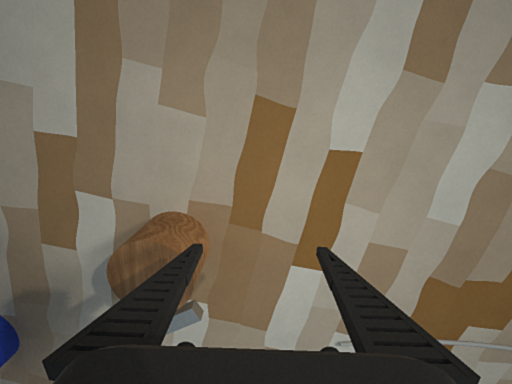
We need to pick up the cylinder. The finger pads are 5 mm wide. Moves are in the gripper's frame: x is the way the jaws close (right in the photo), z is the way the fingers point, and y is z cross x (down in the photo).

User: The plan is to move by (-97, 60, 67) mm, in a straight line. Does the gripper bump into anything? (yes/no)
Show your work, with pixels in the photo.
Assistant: Path of the gripper's tip: (259, 249) to (155, 263)
Height above the table: 88 mm to 21 mm
After 65 mm, a finger hits the cylinder at (152, 259).
Answer: yes
